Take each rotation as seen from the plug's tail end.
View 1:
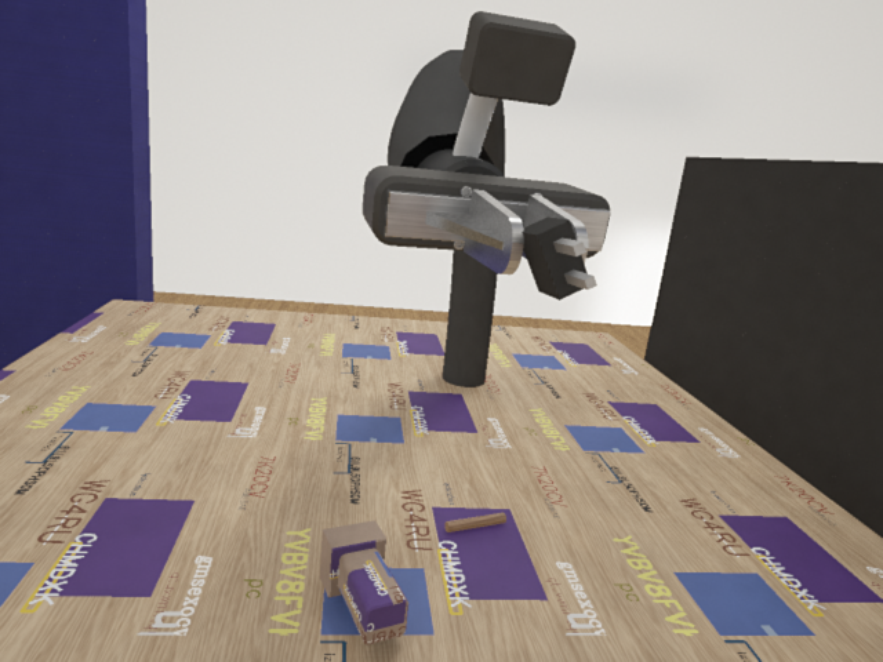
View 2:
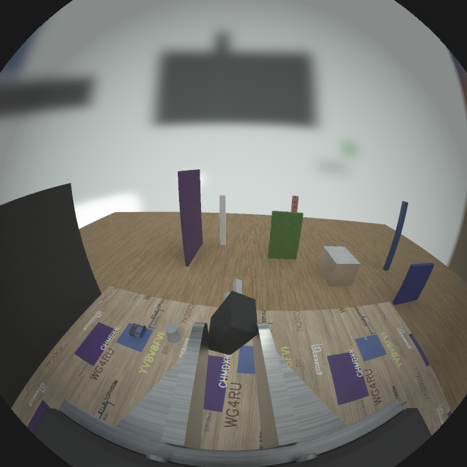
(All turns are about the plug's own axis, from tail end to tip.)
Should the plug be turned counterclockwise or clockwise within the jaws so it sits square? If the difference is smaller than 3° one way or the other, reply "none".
Counterclockwise
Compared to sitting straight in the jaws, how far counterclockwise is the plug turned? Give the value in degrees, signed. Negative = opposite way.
-28
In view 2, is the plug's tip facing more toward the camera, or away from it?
Away
